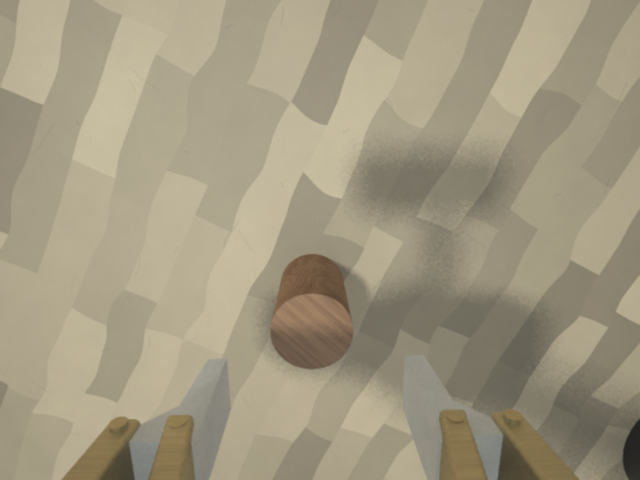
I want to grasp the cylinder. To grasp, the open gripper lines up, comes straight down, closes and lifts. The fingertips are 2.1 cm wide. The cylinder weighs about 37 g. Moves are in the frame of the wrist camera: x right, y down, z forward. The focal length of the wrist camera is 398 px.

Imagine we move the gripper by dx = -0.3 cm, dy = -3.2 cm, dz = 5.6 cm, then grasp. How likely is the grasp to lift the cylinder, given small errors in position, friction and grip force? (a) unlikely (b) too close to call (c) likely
b
